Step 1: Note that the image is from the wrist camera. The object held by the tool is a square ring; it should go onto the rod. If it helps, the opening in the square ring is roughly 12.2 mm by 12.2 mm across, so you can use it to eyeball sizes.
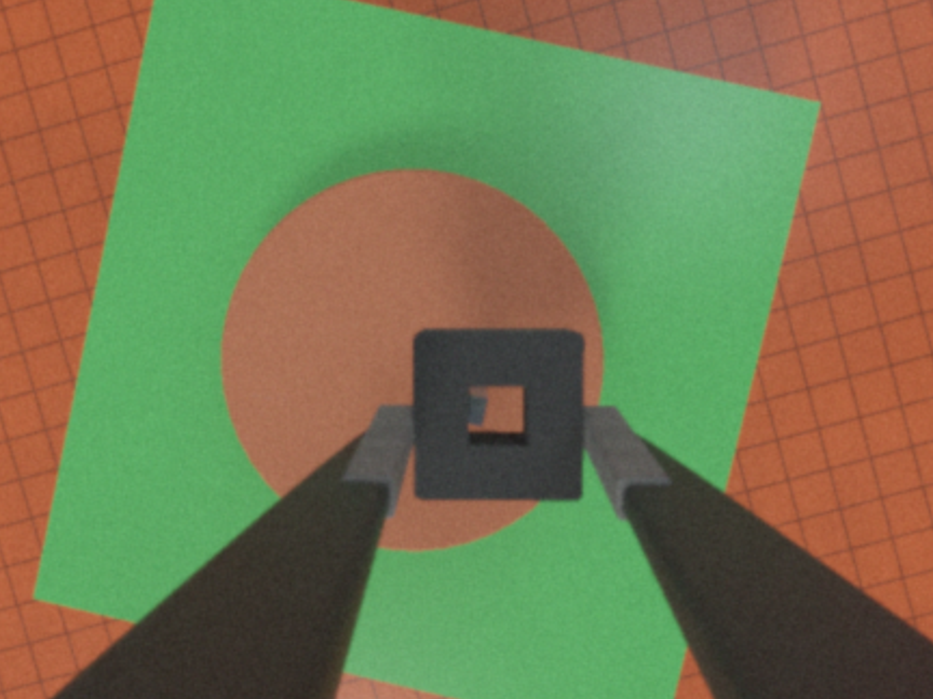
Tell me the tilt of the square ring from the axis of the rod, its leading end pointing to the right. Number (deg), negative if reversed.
0

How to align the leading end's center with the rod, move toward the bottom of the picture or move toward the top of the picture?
Down

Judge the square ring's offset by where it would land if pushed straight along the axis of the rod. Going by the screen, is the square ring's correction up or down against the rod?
The correction is down on the screen.

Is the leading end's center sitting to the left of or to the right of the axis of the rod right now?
Right

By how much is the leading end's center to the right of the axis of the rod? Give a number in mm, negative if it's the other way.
6

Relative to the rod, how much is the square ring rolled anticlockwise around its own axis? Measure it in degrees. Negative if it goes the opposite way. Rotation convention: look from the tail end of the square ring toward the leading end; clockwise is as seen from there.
13
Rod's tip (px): (471, 409)
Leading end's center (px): (495, 404)
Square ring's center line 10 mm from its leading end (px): (497, 411)
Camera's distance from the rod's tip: 16.2 cm
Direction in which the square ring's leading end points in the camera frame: [0.03, -0.05, 1.00]
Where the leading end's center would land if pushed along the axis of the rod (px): (495, 402)
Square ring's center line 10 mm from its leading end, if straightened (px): (497, 411)
